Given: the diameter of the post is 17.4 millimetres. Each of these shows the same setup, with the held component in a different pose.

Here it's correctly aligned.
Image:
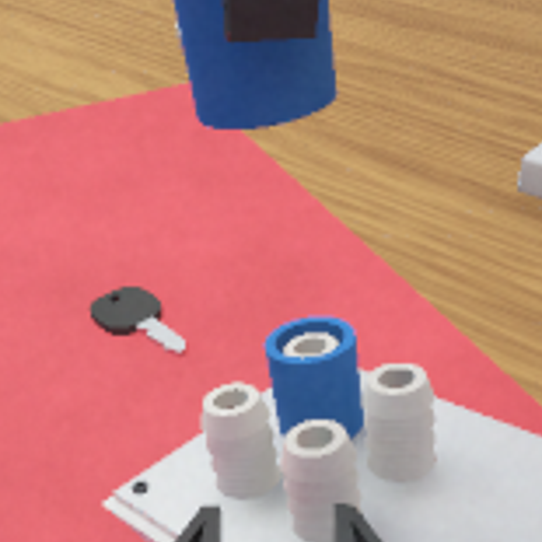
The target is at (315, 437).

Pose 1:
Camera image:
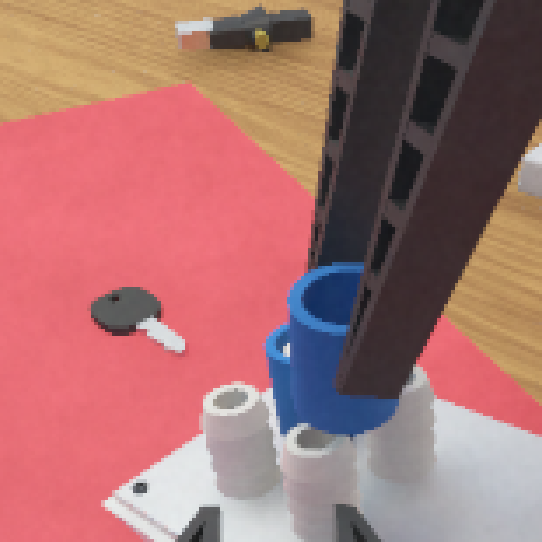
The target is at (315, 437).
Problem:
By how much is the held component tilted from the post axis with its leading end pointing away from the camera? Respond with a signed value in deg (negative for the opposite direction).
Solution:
9

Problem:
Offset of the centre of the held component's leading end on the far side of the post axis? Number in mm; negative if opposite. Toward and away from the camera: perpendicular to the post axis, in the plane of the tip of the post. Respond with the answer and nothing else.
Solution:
7

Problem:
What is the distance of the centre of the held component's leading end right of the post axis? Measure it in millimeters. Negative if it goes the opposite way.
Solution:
8

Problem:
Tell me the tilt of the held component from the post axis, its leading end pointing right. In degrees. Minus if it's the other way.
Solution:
-5

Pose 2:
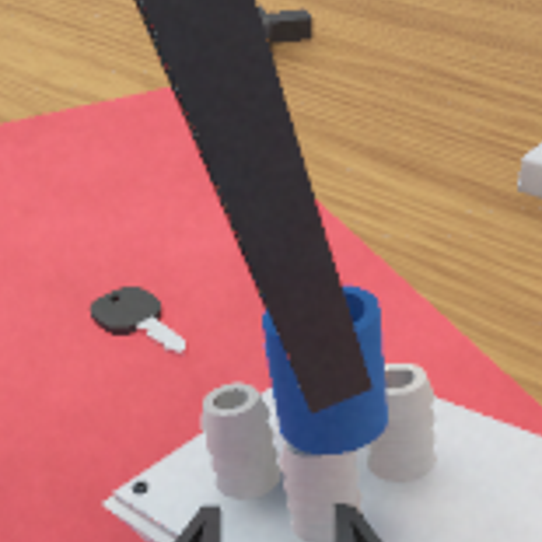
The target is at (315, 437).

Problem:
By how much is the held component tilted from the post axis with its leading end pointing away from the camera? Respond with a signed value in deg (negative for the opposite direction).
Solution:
0

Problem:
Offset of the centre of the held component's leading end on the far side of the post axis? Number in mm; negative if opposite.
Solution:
1

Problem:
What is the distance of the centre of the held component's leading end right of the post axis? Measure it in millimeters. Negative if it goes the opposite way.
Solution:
5

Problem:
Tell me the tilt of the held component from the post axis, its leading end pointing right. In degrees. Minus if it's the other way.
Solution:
0

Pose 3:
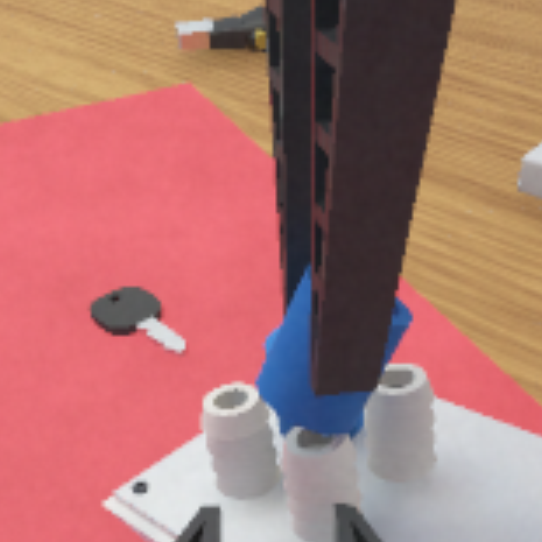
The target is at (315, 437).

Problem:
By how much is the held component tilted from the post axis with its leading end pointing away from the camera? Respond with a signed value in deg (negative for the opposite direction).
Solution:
-3

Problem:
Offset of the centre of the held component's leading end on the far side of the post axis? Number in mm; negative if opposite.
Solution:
3

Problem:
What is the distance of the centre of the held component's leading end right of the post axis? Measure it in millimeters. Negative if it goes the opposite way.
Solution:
-1

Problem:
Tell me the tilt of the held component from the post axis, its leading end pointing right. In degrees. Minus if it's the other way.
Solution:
-32

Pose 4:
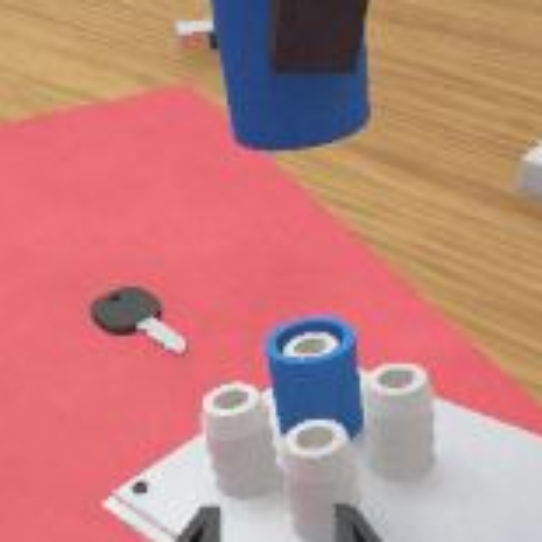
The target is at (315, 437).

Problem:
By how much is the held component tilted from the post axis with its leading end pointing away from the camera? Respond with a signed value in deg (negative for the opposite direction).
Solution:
0

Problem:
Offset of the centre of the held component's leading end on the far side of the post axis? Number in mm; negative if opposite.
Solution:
1

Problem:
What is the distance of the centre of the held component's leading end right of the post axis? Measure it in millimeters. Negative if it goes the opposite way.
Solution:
5

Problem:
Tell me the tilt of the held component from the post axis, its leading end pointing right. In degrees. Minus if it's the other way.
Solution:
-1

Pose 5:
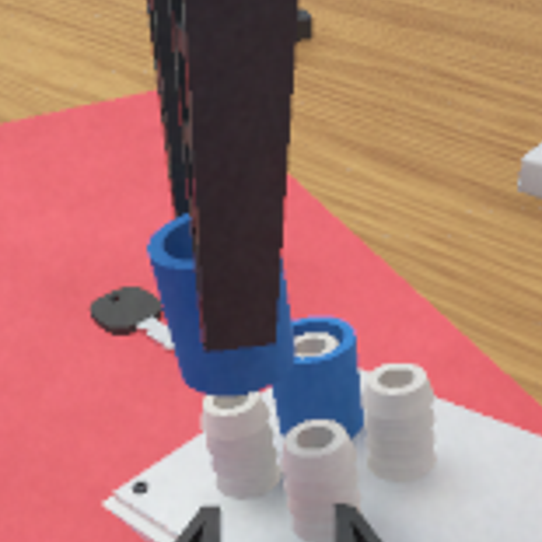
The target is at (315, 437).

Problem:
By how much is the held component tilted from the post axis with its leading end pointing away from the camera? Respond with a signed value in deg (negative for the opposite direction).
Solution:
4

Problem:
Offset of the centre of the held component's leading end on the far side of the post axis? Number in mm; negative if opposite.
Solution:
-3

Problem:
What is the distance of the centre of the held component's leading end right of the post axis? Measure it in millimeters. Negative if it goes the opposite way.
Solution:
-13

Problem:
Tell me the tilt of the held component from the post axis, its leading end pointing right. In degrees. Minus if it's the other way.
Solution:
0

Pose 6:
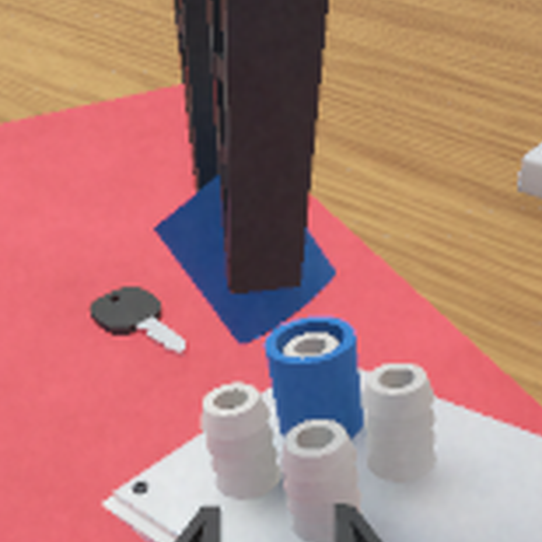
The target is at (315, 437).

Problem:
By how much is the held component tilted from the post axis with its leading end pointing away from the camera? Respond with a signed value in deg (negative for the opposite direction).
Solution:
-17

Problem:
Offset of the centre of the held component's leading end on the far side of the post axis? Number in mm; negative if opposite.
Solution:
0

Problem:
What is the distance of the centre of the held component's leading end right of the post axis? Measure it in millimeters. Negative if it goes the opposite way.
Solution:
-2

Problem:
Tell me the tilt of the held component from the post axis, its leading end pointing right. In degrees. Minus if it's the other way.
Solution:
27

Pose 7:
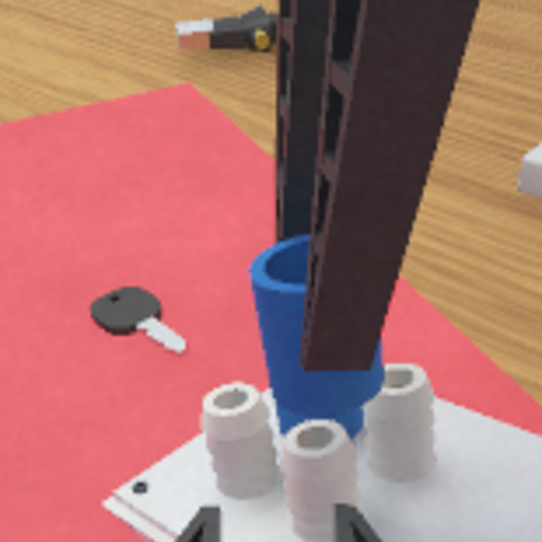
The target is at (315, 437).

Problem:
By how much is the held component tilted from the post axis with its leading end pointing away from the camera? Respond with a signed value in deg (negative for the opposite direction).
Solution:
1

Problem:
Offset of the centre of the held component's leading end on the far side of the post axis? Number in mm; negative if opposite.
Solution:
-3

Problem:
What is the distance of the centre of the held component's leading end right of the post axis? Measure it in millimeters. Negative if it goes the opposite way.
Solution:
4

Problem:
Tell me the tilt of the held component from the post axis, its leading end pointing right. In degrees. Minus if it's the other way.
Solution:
0
